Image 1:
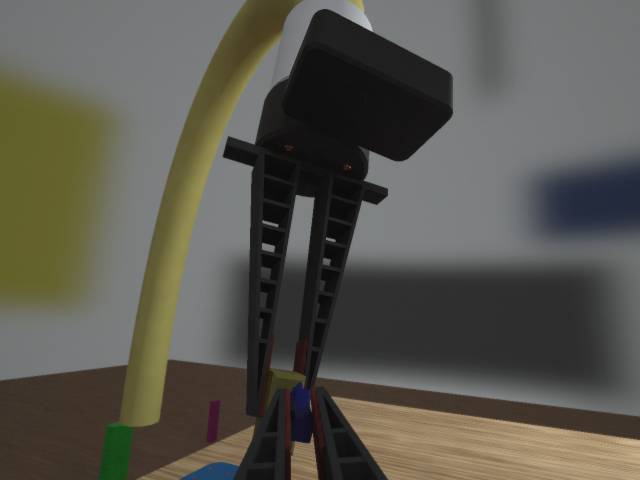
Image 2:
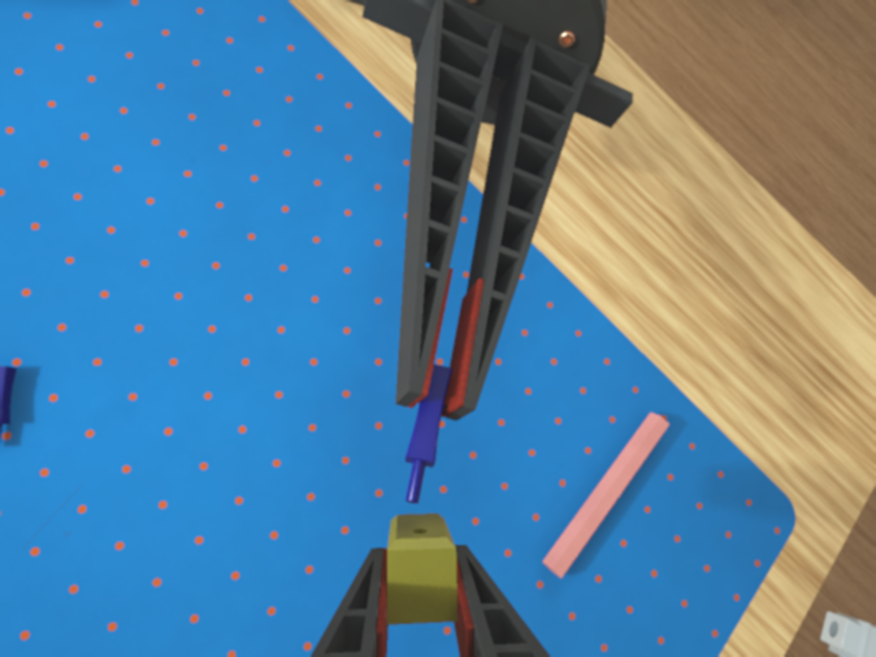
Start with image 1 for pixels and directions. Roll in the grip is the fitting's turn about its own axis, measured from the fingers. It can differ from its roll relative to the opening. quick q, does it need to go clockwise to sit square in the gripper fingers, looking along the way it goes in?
no
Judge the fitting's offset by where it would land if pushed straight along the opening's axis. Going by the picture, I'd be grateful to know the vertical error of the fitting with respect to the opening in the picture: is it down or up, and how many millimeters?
Up, 4.3 mm
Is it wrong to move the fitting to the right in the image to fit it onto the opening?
Yes
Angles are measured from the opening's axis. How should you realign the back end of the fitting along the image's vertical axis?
Tilt it up
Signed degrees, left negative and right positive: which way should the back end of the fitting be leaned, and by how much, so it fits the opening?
+15°
